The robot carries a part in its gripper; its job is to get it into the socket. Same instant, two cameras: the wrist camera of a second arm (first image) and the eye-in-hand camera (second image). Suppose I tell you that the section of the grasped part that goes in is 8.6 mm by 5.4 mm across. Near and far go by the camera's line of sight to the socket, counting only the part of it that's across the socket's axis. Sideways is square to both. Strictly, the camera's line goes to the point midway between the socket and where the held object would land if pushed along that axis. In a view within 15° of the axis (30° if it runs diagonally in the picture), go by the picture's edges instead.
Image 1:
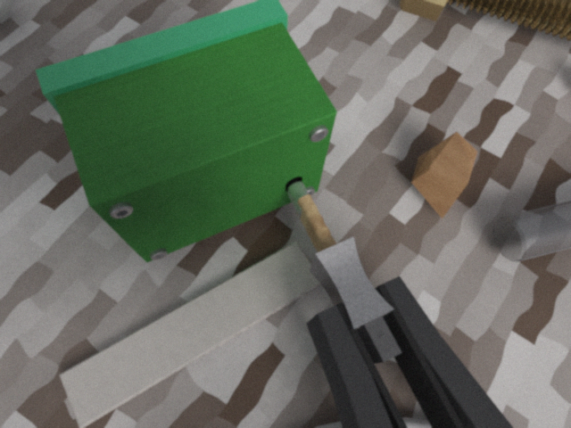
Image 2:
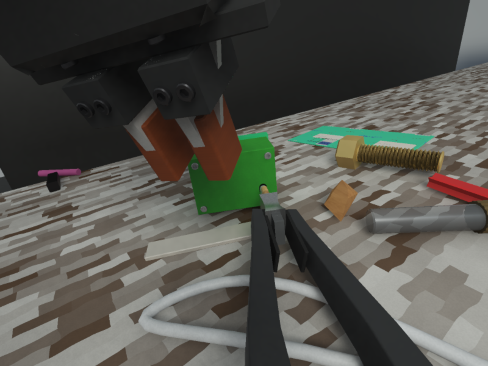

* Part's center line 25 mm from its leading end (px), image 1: (329, 253)
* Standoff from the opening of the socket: 1.4 mm
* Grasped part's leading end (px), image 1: (294, 188)
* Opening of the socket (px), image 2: (263, 188)
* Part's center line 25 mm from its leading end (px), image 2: (269, 205)
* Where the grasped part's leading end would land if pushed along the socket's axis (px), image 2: (263, 189)
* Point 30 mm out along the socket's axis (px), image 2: (270, 207)
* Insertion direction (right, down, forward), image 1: [-0.43, -0.84, 0.33]
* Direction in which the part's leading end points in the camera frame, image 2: [-0.07, -0.41, 0.91]
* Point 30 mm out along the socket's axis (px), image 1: (335, 263)
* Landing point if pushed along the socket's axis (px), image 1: (293, 184)
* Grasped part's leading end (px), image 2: (263, 190)
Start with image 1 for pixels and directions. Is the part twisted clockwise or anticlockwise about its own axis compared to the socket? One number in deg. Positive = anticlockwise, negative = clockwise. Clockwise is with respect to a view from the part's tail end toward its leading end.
0
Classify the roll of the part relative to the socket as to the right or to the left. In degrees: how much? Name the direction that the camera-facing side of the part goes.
0 degrees
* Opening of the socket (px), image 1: (293, 184)
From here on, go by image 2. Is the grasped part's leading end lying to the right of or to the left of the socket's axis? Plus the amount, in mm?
0.3 mm left
